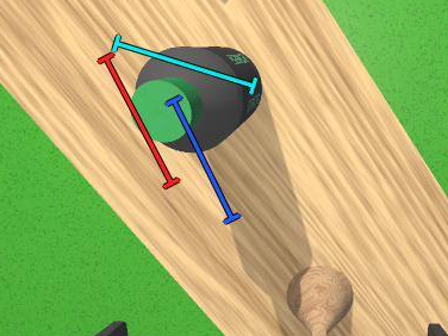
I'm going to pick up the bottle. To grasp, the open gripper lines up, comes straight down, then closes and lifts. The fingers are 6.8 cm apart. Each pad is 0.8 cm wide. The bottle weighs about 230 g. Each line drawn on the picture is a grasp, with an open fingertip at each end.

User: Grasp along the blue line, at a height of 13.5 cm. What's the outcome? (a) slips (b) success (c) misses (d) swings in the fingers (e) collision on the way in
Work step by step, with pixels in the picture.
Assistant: Open fingertips: (173, 100) and (231, 218)
Way in: a finger hits the bottle at (151, 108).
Answer: e
